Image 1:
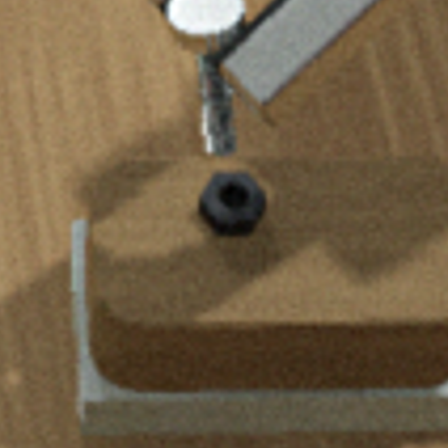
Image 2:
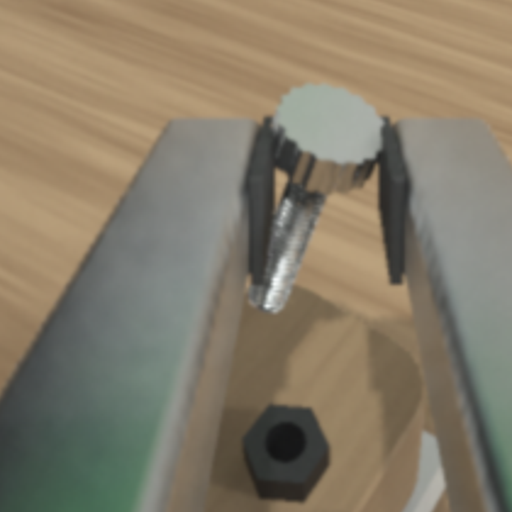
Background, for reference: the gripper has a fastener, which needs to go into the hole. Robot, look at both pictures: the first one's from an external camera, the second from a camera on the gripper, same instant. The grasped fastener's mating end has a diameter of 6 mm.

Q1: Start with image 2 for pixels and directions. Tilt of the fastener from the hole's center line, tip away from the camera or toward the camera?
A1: away

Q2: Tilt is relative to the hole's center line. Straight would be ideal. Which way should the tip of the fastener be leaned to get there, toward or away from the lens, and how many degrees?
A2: Toward the lens, 2°

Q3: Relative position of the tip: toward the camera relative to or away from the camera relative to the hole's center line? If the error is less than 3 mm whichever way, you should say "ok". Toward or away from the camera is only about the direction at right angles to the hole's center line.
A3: away

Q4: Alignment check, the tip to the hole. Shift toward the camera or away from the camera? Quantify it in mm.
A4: toward, 7.2 mm

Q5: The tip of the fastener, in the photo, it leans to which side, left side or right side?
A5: left

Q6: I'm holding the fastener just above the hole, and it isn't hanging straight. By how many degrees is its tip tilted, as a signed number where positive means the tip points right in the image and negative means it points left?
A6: -16°

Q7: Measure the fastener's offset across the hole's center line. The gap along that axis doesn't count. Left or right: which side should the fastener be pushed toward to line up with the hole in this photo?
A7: right

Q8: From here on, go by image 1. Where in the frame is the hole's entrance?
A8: (233, 195)

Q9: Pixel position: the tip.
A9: (223, 147)

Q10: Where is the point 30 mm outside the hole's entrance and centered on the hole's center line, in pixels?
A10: (244, 108)

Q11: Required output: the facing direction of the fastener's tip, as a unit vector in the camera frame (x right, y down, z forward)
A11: [0.13, 0.84, 0.52]

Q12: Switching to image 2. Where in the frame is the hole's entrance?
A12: (285, 441)

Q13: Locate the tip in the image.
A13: (266, 296)

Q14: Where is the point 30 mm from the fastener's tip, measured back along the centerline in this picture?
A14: (320, 152)

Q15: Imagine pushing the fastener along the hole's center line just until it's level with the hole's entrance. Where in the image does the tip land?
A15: (272, 399)

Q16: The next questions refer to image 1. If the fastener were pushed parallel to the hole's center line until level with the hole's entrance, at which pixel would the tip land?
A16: (214, 221)
